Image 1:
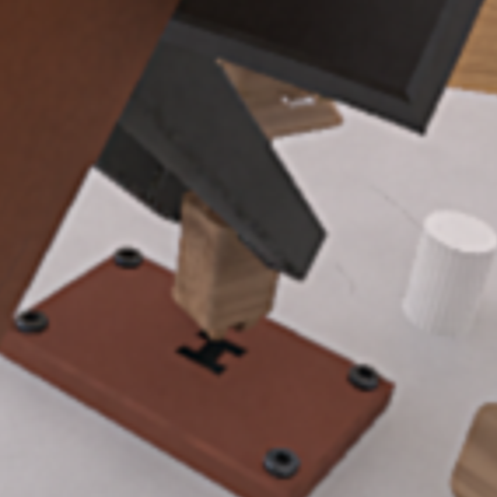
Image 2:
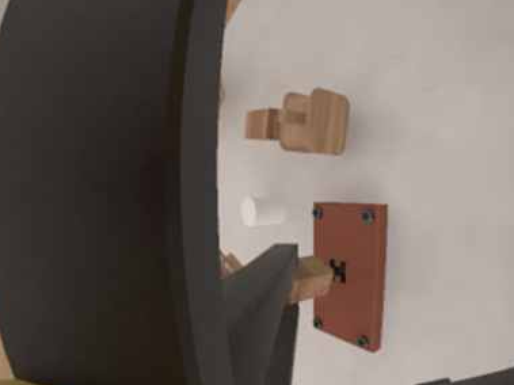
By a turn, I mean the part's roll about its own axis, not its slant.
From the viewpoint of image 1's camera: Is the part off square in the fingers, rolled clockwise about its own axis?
yes
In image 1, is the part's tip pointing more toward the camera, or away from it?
away
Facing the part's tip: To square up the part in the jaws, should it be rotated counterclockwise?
no
